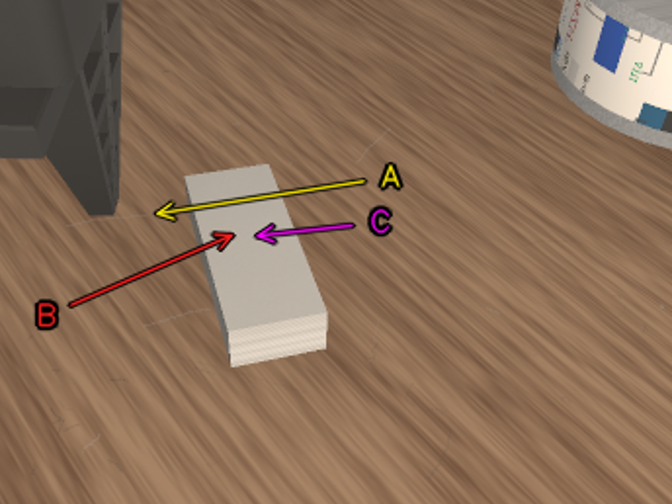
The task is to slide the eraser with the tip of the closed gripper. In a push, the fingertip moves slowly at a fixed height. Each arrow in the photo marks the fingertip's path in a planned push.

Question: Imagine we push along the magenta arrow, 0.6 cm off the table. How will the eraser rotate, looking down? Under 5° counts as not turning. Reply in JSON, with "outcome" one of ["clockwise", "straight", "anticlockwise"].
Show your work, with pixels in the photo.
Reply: The push goes from [352, 225] to [257, 235].
In the photo, it goes mostly left.
The center of mass is at [251, 257].
The push's line passes above the center of mass.
Pushing left, above the center of mass, turns it counterclockwise.
Answer: {"outcome": "anticlockwise"}
